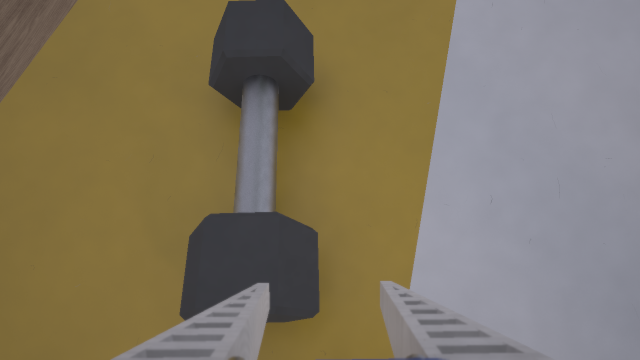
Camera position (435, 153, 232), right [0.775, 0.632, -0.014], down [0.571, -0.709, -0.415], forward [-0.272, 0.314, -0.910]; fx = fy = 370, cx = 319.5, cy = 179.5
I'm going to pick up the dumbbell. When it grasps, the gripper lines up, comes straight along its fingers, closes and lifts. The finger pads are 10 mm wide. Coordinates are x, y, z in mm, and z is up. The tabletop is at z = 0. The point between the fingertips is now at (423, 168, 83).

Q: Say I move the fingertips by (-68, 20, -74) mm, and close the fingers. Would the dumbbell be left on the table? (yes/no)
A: yes

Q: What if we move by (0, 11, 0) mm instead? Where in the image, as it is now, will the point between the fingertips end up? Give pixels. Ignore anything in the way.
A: (341, 273)

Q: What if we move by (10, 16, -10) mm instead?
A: (367, 282)

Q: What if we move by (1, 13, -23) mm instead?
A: (343, 279)

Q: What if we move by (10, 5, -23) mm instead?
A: (349, 305)

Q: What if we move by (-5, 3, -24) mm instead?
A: (320, 288)

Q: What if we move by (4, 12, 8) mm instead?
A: (352, 272)

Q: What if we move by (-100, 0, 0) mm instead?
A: (155, 152)

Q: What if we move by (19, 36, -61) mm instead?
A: (392, 279)
